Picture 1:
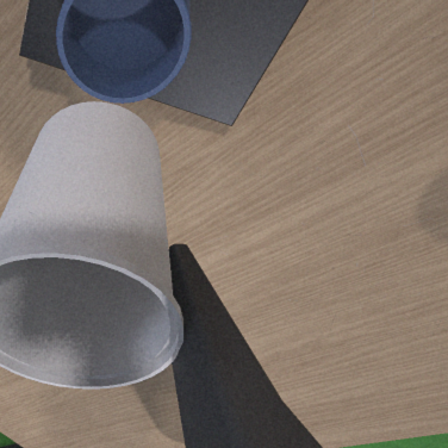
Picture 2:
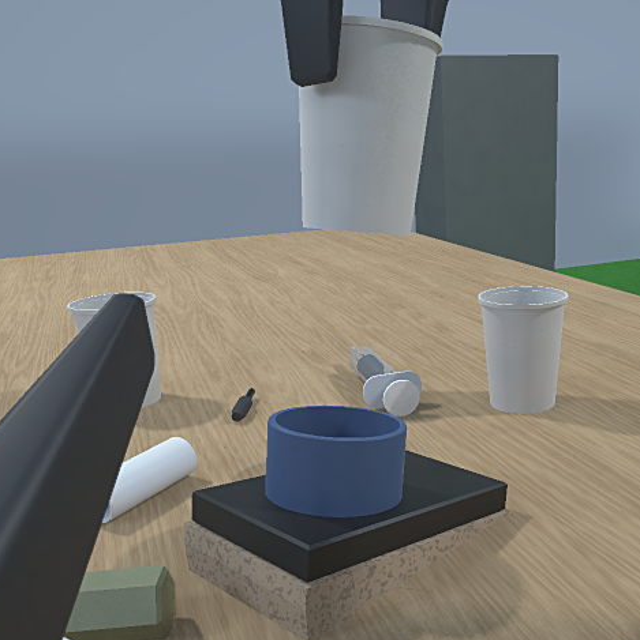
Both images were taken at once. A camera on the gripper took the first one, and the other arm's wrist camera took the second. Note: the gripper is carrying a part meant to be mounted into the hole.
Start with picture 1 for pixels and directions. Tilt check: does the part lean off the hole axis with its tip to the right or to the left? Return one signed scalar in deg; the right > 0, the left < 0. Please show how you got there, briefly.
Tip at [96, 159]
50 mm back along its center line: [72, 303]
If it were straight, that would be at [72, 303]
The difference has a component of 0.0 px to the left
At about 4.85 px/mm, that's 0.0 / 4.85 = 0.0 mm
Its tail end leans asin(0.0 / 50) = 0° that way
So: 0
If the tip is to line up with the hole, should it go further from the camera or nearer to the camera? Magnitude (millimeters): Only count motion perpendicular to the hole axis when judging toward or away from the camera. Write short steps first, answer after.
Picture 1: tip at [96, 159], hole at [122, 41]
Picture 2: tip at [356, 231], hole at [338, 421]
Let g be the gap along the axis, d the offset away from picture 1's camera, and s the offset to the right in picture 1
s ≈ -1.9 mm
In picture 1 it looks 29.1 mm out along the axis: 0.4 g + 0.92 d + 0.01 s = 29.1
In picture 2 it looks 59.9 mm out along the axis: 0.97 g - 0.15 d + 0.2 s = 59.9
Solving: g = 62.8 mm, d = 4.3 mm
So: nearer, 4.3 mm
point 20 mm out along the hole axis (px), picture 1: [117, 69]
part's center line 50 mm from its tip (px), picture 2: [366, 62]
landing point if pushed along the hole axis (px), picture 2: [345, 424]
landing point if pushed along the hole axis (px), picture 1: [114, 53]
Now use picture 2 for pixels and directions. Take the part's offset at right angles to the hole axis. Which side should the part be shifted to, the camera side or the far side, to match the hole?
The far side, 4.2 mm.
